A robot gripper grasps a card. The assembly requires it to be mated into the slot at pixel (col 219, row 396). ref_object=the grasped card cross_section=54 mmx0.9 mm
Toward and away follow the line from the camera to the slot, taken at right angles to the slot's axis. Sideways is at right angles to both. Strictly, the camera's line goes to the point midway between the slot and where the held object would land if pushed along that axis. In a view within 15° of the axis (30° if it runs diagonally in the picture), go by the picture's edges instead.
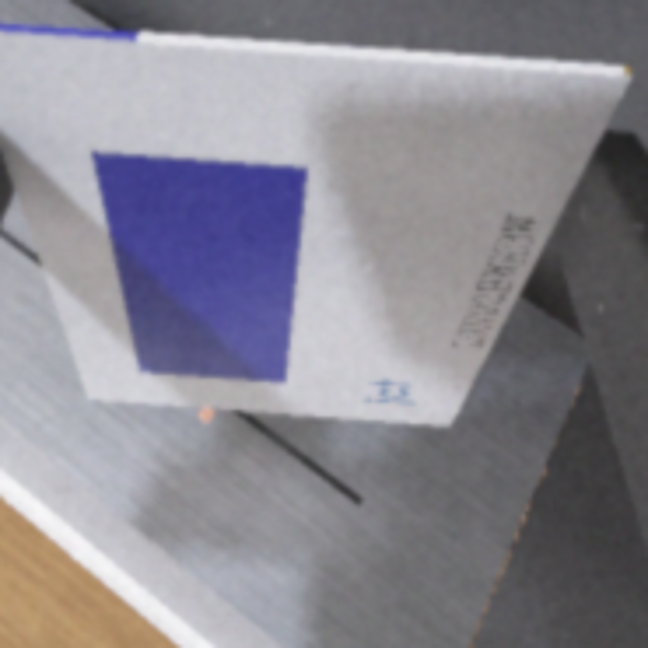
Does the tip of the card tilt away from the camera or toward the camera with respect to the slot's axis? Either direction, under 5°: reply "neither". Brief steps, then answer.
If it were straight, the card would be seen about 16° from end-on
It's seen about 18° from end-on
Its back end leans 18 - 16 = 2° away from the camera, so its tip points toward the camera
=> neither
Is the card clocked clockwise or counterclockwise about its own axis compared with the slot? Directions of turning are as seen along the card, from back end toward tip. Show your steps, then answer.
Across its tip, its midline runs from (98, 397) to (440, 422)
Matched to the slot, that would run from (134, 317) to (421, 514)
So it's rolled about 29° counterclockwise
=> Counterclockwise
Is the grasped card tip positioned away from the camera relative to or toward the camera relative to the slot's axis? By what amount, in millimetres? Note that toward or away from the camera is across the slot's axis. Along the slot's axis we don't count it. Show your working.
Tip at (269, 409), slot at (219, 396)
Gap along the axis ≈ 12.3 mm
Pushed straight in, it lands at (259, 430)
Its miss has a component of 15.4 px toward the camera
Scale that way ≈ 6.51 px/mm
Offset = 15.4 / 6.51 = 2.4 mm
=> Toward, 2.4 mm
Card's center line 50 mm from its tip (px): (279, 254)
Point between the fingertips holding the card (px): (286, 160)
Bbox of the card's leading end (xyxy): [98, 394, 440, 425]
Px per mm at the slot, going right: 6.2
